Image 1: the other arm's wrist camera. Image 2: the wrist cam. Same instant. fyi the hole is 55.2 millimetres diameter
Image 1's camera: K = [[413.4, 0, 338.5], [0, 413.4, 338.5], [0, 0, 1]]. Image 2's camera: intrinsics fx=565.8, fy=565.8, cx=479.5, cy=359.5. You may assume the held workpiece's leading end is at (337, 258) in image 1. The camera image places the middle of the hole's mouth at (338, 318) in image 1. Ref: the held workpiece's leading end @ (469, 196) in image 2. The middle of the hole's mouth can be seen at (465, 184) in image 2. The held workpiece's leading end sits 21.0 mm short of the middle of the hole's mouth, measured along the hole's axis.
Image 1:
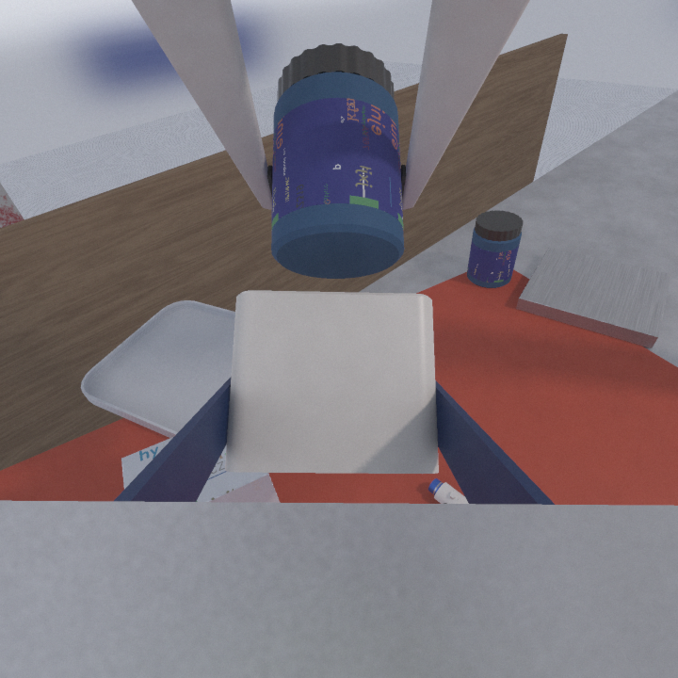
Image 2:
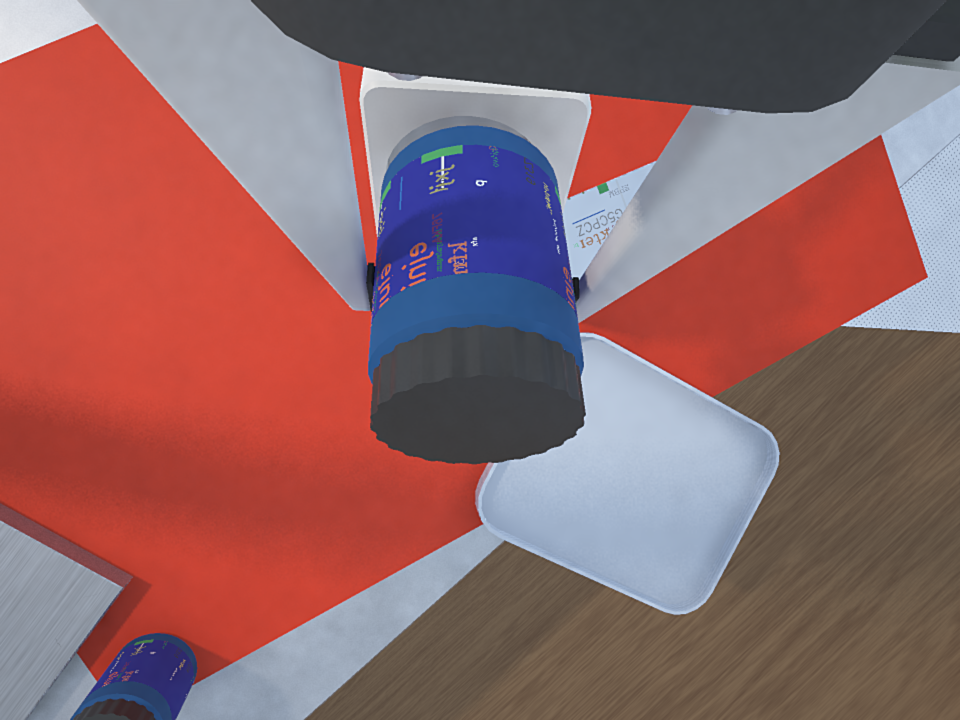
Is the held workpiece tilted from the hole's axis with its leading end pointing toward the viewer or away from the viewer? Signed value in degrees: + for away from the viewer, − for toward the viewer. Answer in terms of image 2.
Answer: 1

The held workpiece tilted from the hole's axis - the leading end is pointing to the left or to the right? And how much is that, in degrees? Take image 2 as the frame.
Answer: left, 2°

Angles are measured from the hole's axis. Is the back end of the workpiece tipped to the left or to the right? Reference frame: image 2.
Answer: right

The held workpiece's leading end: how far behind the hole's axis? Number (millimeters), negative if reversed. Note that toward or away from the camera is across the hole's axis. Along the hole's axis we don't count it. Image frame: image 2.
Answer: -15.3

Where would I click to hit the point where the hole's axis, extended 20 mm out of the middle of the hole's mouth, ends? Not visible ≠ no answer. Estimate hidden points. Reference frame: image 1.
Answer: (338, 274)

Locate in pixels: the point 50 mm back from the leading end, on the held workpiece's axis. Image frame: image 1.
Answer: (336, 147)

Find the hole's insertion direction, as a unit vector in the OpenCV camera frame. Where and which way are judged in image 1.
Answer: [-0.01, 0.98, -0.21]

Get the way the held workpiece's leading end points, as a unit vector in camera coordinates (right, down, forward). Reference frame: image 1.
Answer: [0.01, 0.98, -0.19]

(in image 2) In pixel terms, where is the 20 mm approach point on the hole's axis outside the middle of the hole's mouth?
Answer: (465, 228)

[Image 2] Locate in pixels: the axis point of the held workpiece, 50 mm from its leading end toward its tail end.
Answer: (474, 334)

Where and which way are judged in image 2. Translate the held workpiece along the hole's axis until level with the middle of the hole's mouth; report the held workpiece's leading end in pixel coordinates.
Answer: (470, 148)

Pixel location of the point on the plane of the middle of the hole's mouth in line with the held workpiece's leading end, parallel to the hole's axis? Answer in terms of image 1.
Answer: (337, 308)
